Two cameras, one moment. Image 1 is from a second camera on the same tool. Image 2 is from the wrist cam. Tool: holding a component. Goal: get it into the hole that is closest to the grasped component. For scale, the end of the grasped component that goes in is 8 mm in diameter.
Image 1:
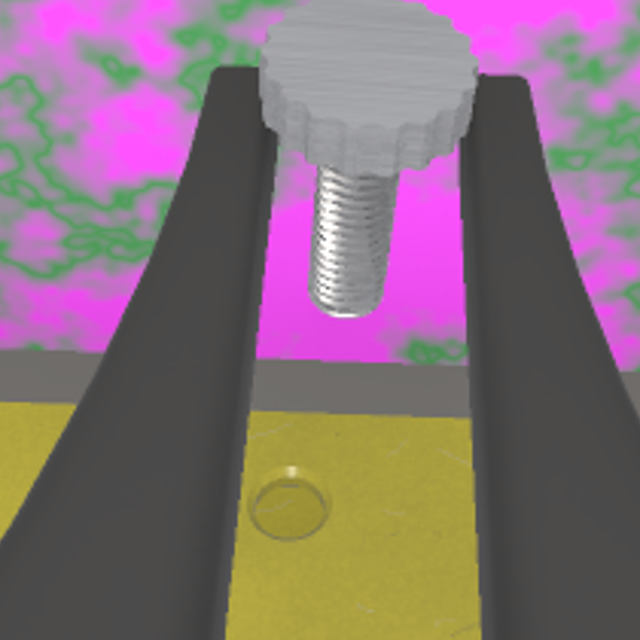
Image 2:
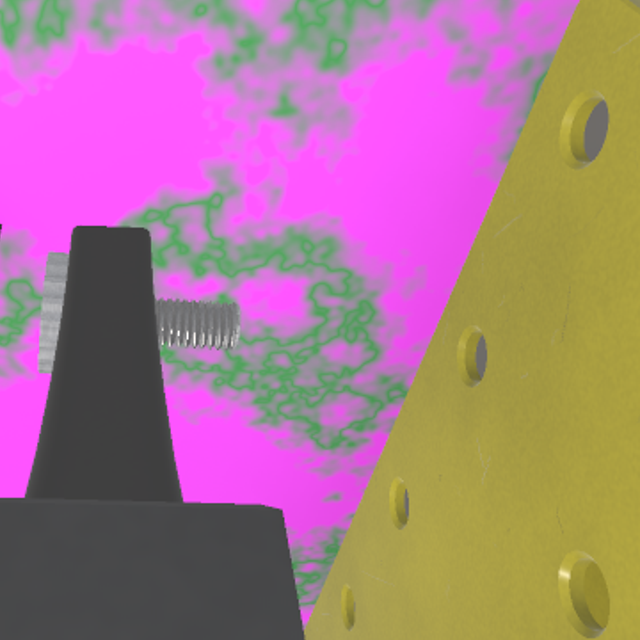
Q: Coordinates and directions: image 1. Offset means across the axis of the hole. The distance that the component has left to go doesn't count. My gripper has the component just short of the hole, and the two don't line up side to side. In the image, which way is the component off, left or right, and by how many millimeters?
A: Right, 6 mm

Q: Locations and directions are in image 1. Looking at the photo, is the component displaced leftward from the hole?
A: No

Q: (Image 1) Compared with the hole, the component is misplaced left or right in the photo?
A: Right

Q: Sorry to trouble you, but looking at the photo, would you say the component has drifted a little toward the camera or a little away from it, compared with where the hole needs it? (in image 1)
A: toward

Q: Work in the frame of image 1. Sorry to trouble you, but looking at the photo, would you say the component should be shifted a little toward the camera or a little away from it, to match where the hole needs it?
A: away

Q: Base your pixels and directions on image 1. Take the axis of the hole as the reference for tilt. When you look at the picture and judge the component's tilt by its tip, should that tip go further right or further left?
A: The tip should go further right.

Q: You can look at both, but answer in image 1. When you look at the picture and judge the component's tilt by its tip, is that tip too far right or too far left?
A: The tip is too far left.

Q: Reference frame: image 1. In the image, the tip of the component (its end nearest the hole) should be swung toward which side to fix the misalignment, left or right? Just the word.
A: right
